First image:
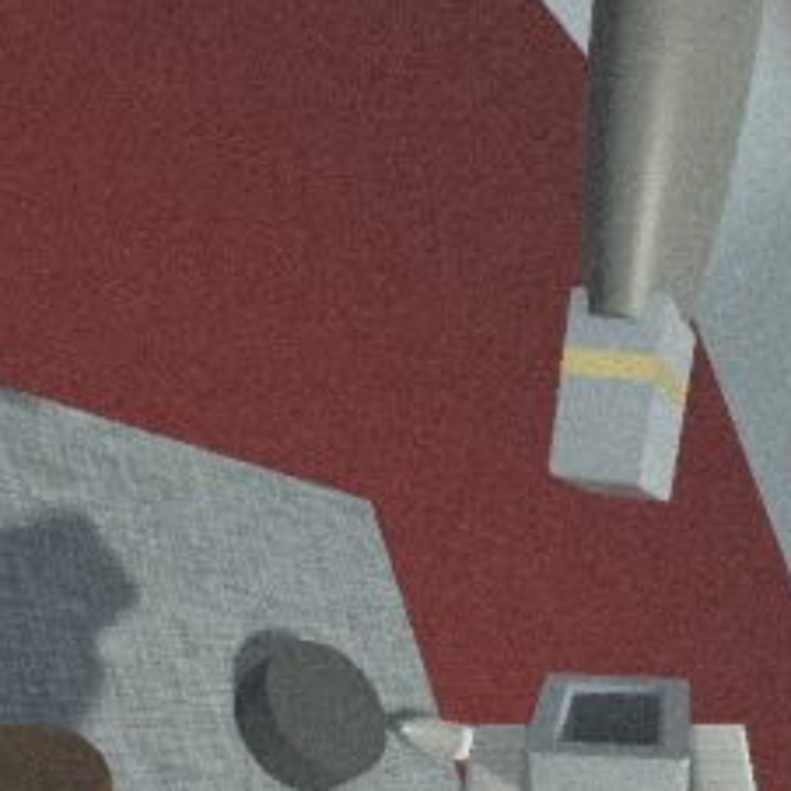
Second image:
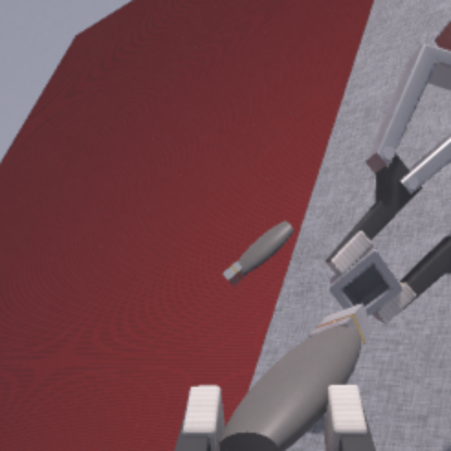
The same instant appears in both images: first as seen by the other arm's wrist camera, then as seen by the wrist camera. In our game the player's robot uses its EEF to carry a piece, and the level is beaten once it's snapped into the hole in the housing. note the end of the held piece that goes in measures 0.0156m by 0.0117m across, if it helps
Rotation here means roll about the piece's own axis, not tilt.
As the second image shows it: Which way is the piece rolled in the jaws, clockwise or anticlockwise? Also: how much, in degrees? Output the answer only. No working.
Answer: 28° anticlockwise
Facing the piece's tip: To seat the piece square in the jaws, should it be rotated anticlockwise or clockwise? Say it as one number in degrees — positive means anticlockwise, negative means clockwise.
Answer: 28
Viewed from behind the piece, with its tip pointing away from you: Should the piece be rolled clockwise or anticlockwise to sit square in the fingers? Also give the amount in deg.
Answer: 28° clockwise
